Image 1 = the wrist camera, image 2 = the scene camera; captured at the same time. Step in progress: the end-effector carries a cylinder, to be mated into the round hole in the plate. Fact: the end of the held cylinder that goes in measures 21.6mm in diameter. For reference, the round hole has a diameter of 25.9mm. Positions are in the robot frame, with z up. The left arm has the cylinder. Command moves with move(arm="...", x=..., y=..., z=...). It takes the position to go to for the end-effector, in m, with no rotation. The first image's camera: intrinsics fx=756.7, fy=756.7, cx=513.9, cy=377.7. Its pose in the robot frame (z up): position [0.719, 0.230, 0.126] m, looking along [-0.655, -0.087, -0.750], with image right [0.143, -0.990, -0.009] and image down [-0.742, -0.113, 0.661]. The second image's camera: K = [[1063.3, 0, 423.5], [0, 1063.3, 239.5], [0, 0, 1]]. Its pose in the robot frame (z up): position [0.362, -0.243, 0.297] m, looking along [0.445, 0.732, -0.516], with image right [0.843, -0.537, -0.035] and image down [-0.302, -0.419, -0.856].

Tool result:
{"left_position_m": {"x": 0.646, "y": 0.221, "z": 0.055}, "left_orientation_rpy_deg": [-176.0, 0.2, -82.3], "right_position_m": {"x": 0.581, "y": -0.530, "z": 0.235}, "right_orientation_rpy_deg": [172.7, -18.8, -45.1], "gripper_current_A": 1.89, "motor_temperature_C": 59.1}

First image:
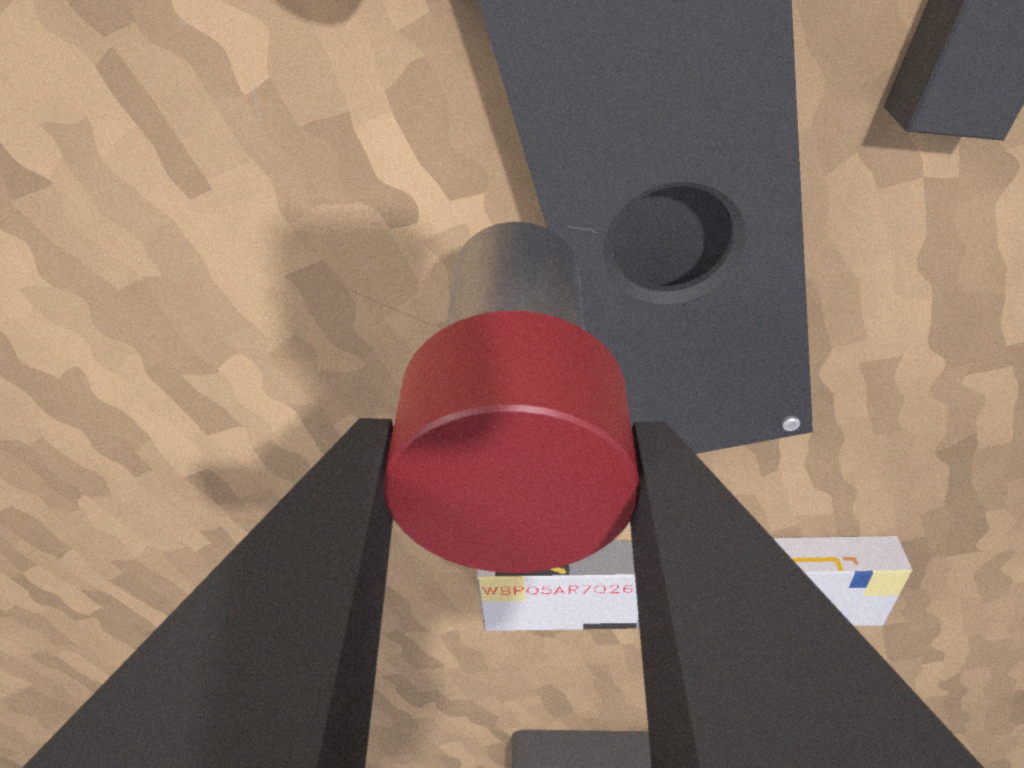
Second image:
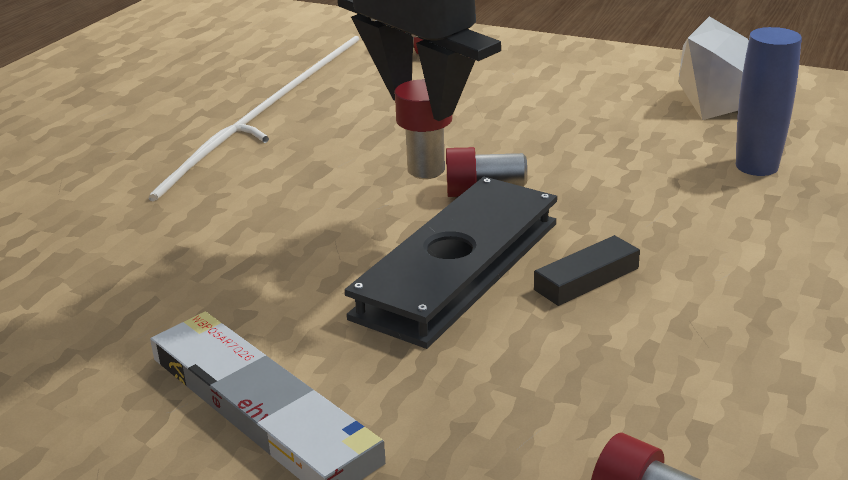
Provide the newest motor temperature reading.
59.1 C
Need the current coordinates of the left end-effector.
{"x": 0.646, "y": 0.221, "z": 0.055}
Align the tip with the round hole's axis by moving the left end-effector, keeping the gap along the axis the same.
move(arm="left", x=0.638, y=0.186, z=0.055)
